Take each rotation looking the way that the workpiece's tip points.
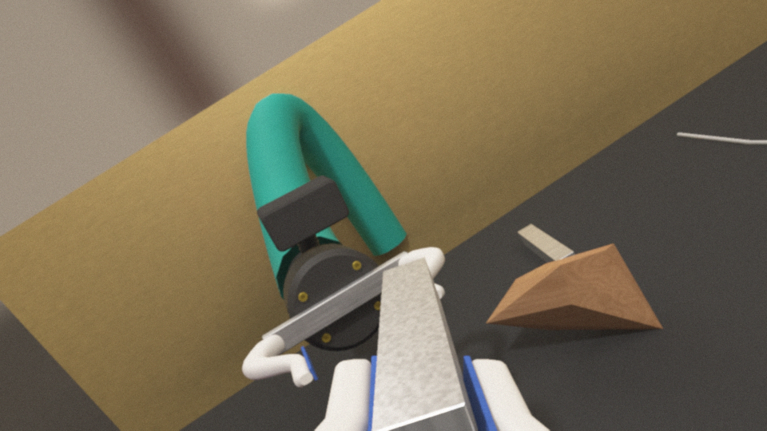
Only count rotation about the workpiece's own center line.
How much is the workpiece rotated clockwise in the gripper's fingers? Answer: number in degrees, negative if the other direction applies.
-20
